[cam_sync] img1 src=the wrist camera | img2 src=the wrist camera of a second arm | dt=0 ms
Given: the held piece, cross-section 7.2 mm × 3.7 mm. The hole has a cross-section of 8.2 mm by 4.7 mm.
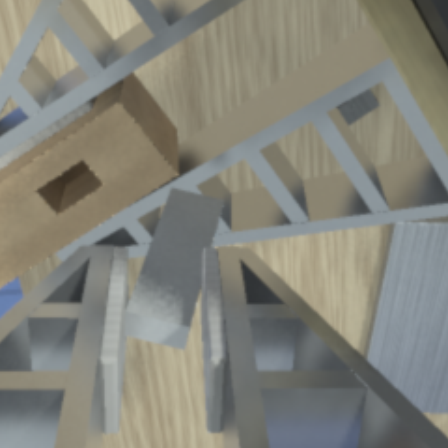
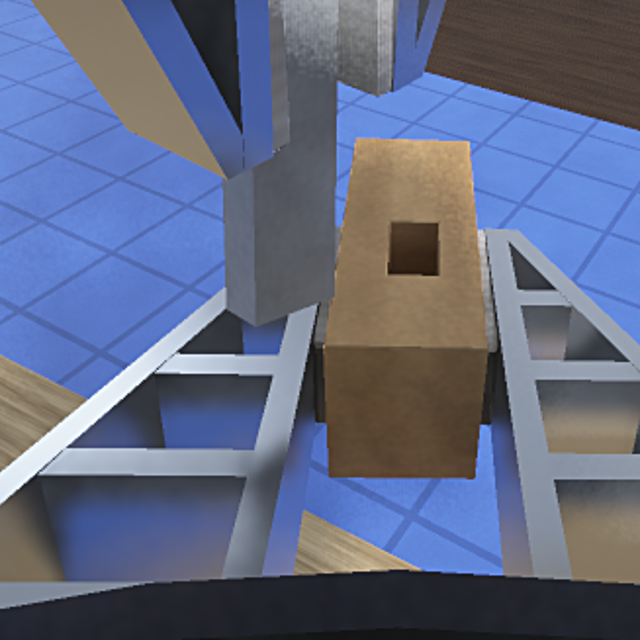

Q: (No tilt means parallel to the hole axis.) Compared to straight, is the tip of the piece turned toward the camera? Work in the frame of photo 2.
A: Yes
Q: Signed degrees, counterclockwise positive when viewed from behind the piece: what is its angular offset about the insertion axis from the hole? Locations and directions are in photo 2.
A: -45
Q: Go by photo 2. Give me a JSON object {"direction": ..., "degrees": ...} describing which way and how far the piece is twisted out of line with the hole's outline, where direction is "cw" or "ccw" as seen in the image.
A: {"direction": "cw", "degrees": 45}
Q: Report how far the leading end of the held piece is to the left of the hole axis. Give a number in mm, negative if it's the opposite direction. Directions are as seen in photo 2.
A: +11
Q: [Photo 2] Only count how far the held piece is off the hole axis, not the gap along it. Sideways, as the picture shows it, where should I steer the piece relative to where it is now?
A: Further right
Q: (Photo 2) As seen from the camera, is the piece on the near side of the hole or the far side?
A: near
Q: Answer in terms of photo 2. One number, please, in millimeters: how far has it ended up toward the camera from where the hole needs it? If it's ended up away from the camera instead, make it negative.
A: +13 mm
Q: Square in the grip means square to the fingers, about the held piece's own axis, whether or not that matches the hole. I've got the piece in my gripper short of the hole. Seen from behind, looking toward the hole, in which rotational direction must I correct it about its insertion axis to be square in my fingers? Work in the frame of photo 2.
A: Counter-clockwise
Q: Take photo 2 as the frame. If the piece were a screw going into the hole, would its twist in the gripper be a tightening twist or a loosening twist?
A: It would be a tightening twist of 7 degrees.
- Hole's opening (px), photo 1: [69, 188]
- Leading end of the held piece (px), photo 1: [195, 204]
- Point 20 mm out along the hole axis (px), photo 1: [49, 267]
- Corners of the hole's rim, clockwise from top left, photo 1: [35, 191], [82, 160], [103, 185], [57, 215]
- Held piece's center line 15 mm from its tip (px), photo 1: [172, 278]
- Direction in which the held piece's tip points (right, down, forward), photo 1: [0.16, -0.58, 0.80]
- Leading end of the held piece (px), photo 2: [281, 302]
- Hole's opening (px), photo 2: [414, 246]
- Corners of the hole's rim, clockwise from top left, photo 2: [390, 220], [438, 222], [439, 274], [387, 273]
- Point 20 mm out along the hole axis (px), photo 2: [421, 48]
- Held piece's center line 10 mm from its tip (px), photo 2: [280, 176]
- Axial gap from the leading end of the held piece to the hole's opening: 5 mm
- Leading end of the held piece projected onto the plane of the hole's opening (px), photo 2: [285, 352]
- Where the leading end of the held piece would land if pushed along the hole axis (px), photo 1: [194, 187]
